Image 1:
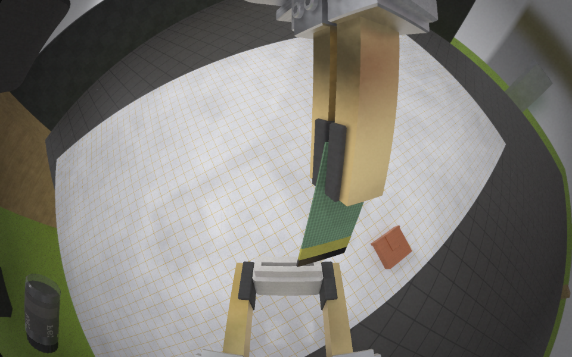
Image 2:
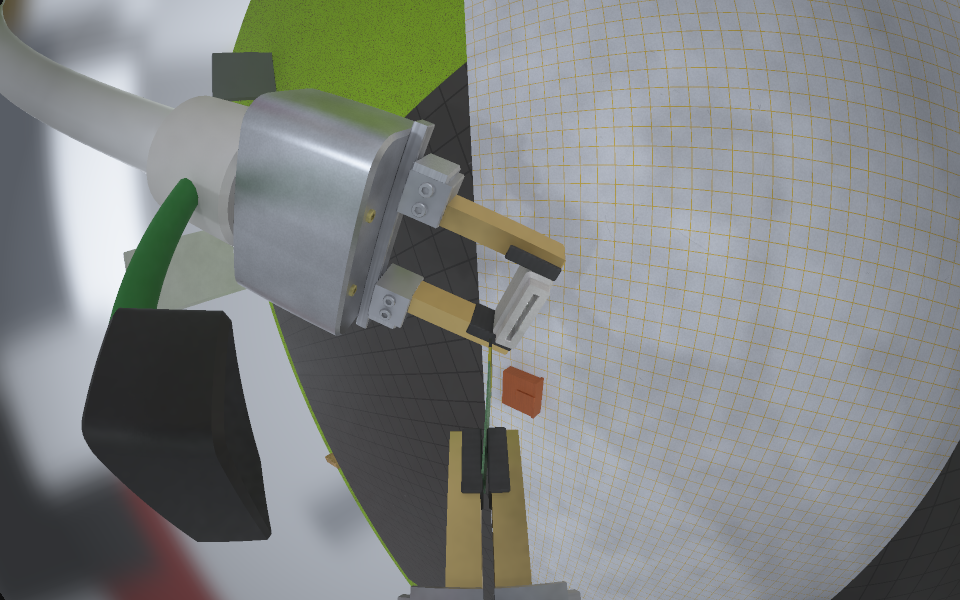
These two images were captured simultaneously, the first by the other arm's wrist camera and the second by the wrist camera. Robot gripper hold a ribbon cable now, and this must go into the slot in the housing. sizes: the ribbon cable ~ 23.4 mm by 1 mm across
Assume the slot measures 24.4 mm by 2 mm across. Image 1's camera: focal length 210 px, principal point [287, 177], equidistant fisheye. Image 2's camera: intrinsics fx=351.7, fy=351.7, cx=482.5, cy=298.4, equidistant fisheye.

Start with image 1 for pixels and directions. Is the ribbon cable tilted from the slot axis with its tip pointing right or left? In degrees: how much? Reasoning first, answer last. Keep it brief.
Tip at [321, 259]
20 mm back along its center line: [334, 221]
If it were straight, that would be at [328, 224]
The difference has a component of 6.9 px right
At about 2.8 px/mm, that's 6.9 / 2.8 = 2.5 mm
Its back end leans asin(2.5 / 20) = 7° that way, so its tip points left
=> Left, 7°
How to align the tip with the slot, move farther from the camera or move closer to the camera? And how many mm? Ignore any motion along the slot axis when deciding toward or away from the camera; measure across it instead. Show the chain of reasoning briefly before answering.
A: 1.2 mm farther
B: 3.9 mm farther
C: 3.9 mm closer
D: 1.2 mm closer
Image 1: tip at [321, 259], slot at [287, 264]
Image 2: tip at [490, 358], slot at [521, 319]
Let g be the gap along the axis, d the offset away from image 1's camera, and s the offset to the right in image 1
s ≈ 14.6 mm
In image 1 it looks 1.8 mm out along the axis: 0.58 g + 0.81 d - 0.1 s = 1.8
In image 2 it looks -11.3 mm across the axis (right is positive): 0.84 d - 0.55 s = -11.3
Solving: g = 11.1 mm, d = -3.9 mm
=> B
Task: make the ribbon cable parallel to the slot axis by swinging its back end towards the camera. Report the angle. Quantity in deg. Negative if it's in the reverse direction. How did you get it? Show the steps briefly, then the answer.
Tip at [321, 259]
20 mm back along its center line: [334, 221]
If it were straight, that would be at [328, 224]
The difference has a component of 4.4 px farther from the camera
At about 1.93 px/mm, that's 4.4 / 1.93 = 2.3 mm
Its back end leans asin(2.3 / 20) = 7° that way, so its tip points closer to the camera
=> 7
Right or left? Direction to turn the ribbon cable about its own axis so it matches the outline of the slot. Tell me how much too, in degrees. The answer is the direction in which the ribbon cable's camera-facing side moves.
Left, 24°
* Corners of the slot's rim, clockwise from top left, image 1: [261, 261], [313, 261], [314, 265], [261, 265]
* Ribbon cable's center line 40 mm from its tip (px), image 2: [485, 457]
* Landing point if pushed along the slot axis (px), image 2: [493, 338]
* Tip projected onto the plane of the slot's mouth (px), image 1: [318, 273]
